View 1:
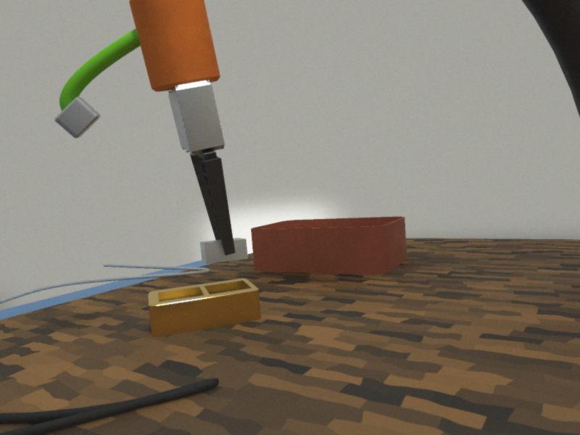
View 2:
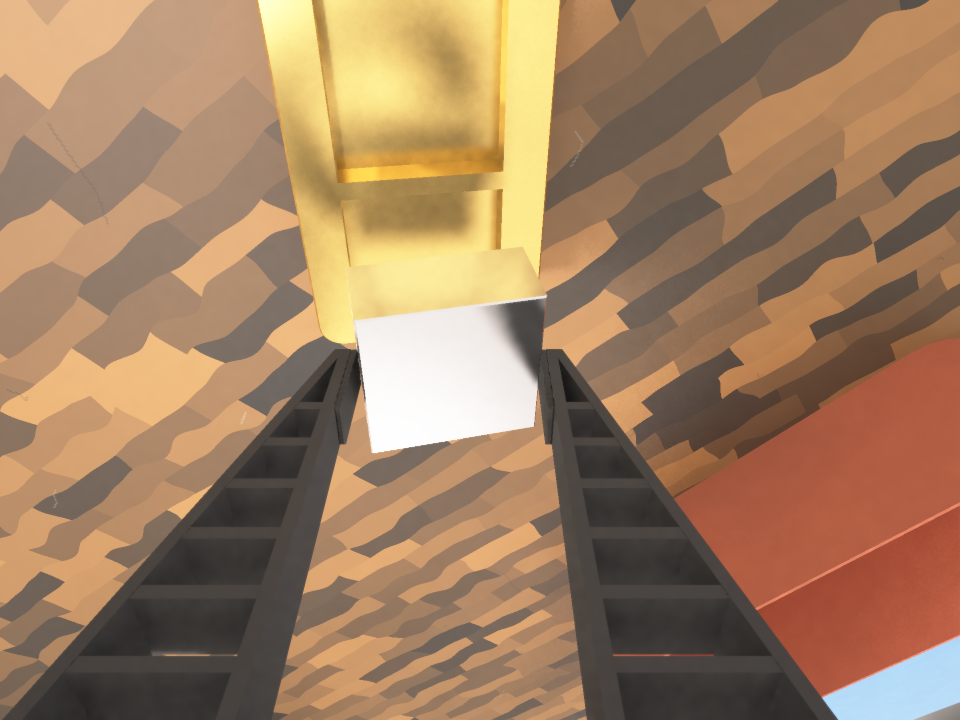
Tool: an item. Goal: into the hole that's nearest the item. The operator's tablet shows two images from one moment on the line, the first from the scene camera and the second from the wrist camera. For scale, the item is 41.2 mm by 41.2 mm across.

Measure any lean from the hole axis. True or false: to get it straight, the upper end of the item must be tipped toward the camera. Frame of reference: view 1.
True

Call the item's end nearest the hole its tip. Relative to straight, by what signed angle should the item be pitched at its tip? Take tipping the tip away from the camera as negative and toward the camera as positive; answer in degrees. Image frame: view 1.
-4°

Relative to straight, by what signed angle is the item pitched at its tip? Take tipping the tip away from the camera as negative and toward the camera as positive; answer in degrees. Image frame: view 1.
+4°
